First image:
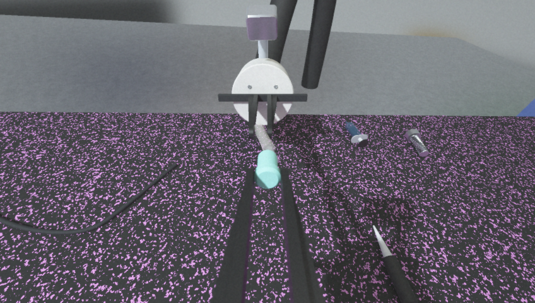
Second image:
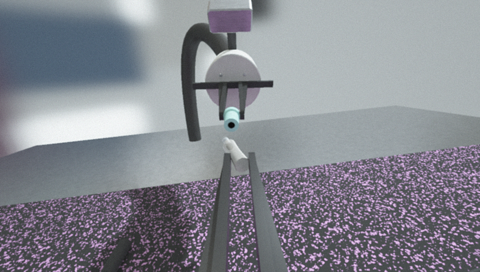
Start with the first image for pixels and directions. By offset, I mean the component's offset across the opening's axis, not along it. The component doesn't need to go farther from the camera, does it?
No, it doesn't.
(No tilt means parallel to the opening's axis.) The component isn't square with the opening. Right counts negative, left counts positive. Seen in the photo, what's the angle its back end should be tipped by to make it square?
-17°
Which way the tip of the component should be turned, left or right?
It should be turned to the left.
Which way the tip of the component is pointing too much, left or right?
It points too much to the right.
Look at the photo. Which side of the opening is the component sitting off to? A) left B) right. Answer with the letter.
B
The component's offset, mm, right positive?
5.8 mm
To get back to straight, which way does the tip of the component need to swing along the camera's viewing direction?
Toward the camera
